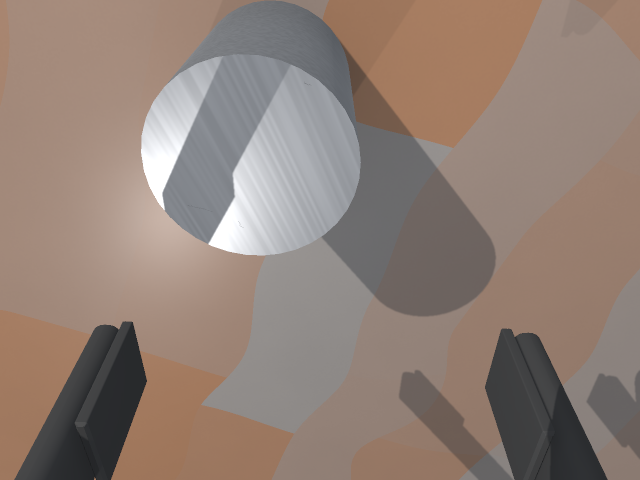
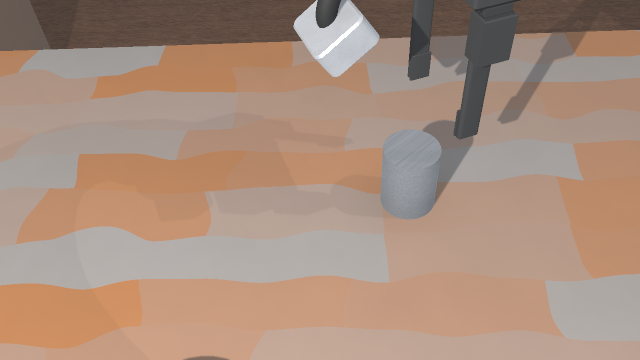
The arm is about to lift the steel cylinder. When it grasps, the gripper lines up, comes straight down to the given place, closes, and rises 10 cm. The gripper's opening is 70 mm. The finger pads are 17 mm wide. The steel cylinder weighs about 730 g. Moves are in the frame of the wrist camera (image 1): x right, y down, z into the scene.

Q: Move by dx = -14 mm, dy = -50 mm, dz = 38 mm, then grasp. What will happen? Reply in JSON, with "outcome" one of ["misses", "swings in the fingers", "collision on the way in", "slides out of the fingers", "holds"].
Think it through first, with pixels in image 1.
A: Open fingertips: (138, 138) and (395, 143)
Their height above the table: 24 mm
Way in: clear.
The fingers overlap it by 35 mm from their tips.
Width at the pads: 44 mm
Once gripped, the pads press on it head-on.
Weight: about 730 g
Center of mass: (265, 116), 9 mm horizontally from the middle of where it's gripped
The pads can hold that.
Answer: {"outcome": "holds"}
